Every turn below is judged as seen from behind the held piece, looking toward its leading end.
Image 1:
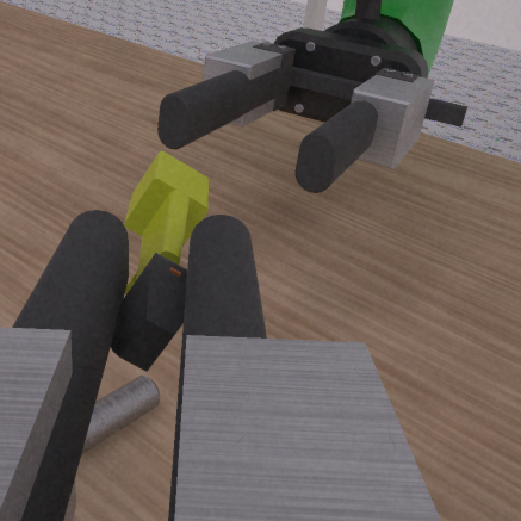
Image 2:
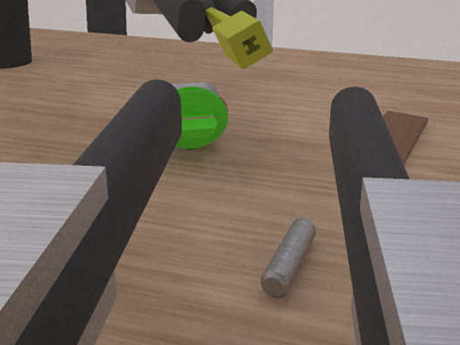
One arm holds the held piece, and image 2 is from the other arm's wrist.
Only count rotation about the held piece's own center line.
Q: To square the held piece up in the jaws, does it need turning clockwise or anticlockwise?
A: Anticlockwise

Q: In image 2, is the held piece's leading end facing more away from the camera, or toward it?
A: Toward
